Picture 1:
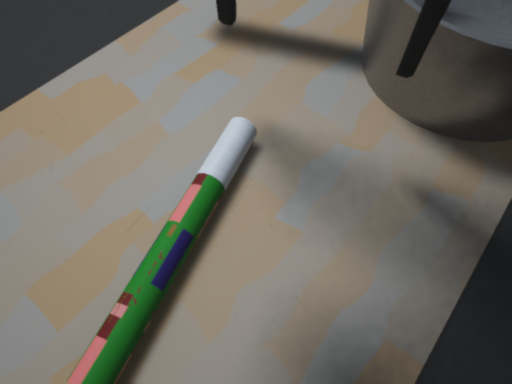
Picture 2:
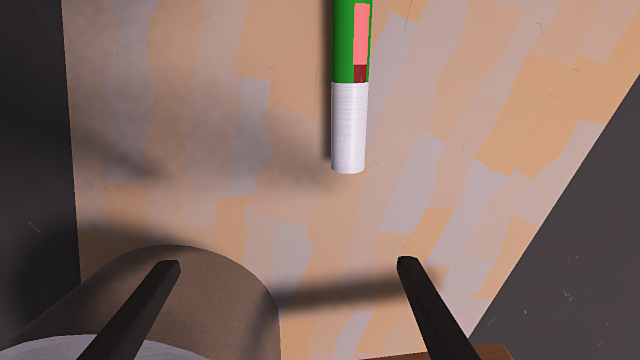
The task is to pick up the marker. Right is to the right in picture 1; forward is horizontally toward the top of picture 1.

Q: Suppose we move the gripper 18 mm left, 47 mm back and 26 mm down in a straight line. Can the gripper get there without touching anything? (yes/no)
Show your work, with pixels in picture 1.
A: Path of the gripper's tip: [311, 45] to [271, 163]
Height above the table: 57 mm to 31 mm
Nothing is in the way.
Answer: yes
